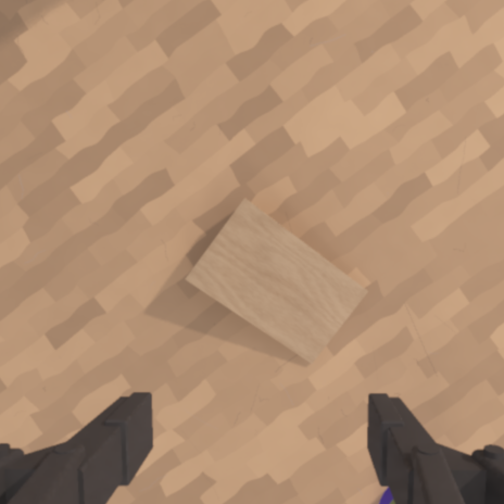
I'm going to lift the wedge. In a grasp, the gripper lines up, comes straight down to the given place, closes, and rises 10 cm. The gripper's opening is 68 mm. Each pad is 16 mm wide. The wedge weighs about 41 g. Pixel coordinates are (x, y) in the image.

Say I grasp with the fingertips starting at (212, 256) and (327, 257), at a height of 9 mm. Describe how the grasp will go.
A finger hits the wedge on the way in.
